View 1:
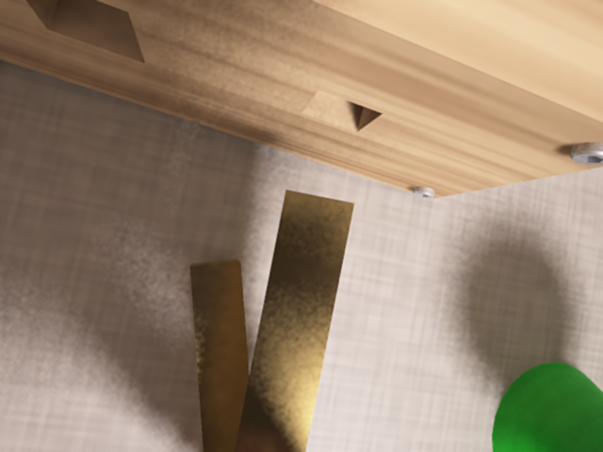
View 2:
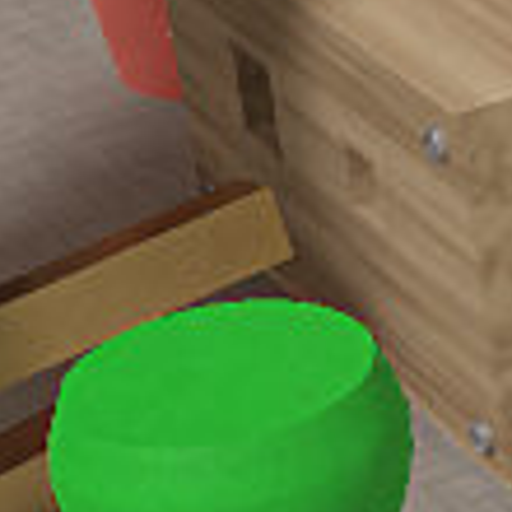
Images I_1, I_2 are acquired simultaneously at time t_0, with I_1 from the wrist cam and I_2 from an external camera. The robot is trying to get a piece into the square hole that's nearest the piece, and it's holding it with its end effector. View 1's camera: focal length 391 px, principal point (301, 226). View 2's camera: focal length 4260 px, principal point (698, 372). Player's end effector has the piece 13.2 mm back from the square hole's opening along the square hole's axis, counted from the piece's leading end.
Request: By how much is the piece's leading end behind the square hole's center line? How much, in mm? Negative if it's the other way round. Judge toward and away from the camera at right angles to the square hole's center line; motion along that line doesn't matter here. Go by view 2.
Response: 0.0
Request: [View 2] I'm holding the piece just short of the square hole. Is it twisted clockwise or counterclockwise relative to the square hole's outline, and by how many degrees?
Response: Counterclockwise, 11 degrees.
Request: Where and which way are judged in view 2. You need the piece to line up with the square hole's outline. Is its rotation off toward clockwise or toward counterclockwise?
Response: It's off toward counterclockwise.
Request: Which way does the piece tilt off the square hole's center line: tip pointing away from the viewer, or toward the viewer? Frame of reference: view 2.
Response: away
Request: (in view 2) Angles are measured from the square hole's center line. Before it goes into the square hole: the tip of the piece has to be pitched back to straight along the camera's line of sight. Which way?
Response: Toward the lens
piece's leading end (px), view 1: (318, 198)
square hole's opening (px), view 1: (339, 113)
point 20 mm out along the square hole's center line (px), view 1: (306, 243)
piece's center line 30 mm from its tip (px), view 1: (278, 400)
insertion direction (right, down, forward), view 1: [0.25, -0.96, 0.10]
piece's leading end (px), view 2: (266, 216)
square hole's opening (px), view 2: (363, 185)
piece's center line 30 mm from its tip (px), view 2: (51, 313)
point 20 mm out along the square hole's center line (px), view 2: (216, 231)
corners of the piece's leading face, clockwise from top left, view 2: (239, 177), (269, 186), (293, 255), (264, 246)
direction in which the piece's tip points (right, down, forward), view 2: [0.83, -0.40, 0.39]
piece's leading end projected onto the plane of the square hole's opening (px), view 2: (363, 186)
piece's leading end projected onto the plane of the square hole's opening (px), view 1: (339, 113)
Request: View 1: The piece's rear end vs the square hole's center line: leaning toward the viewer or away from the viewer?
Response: away
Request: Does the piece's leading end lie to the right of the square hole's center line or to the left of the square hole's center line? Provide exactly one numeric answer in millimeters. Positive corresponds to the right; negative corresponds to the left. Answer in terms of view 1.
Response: 0.0
